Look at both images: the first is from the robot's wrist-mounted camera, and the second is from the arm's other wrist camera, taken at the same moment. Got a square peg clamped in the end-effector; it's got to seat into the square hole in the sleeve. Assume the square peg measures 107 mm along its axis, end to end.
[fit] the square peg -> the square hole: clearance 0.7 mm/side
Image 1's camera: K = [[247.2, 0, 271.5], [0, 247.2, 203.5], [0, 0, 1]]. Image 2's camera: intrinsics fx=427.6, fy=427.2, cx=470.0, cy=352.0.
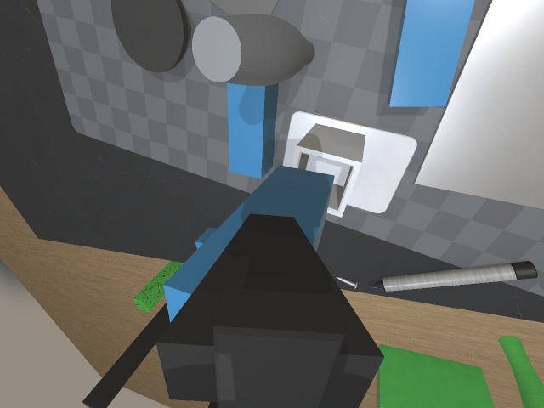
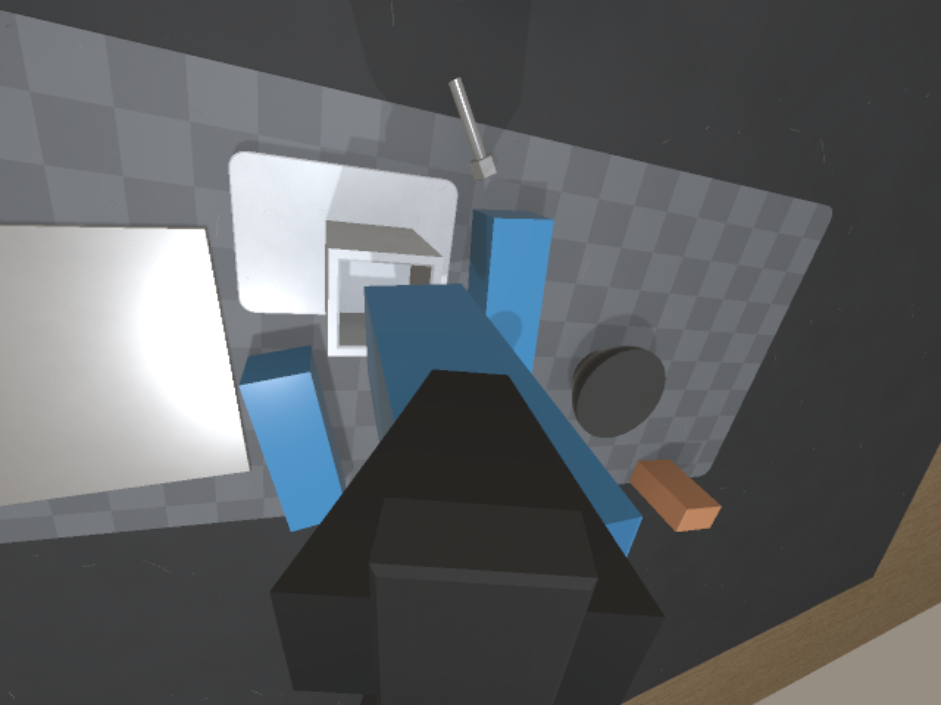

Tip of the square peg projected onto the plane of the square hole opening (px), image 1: (310, 180)
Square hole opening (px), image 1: (320, 183)
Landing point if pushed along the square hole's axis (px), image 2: (402, 307)
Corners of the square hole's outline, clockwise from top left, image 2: (340, 260), (432, 267), (423, 347), (338, 346)
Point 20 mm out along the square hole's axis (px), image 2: (392, 324)
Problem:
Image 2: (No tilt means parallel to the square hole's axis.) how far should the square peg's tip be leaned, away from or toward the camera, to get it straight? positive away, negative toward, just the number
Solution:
+3.1°
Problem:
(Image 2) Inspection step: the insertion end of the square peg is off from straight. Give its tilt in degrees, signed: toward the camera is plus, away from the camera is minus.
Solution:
3.1°
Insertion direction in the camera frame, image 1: [0.34, -0.49, 0.81]
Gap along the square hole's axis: 24.0 mm
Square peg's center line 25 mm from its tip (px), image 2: (427, 362)
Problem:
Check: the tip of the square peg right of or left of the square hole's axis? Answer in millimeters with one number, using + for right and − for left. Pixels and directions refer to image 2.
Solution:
+6.4
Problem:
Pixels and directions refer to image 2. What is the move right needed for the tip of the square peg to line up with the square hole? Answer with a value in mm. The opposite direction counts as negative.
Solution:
-6.4
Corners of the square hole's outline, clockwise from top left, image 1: (301, 153), (353, 167), (337, 210), (291, 196)
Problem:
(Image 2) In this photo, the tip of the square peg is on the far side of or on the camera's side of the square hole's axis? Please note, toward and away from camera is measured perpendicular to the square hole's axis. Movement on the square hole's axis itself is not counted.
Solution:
Far side
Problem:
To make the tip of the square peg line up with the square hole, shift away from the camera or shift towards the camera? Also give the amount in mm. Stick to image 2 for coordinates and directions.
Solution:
Towards, 3.4 mm
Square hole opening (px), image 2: (385, 307)
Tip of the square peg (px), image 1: (302, 195)
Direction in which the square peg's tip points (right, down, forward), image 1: [0.32, -0.43, 0.84]
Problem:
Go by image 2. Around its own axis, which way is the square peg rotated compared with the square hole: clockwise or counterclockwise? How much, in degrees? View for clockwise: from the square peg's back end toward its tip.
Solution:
Counterclockwise, 5.0 deg
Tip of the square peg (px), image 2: (413, 329)
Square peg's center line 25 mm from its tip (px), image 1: (293, 213)
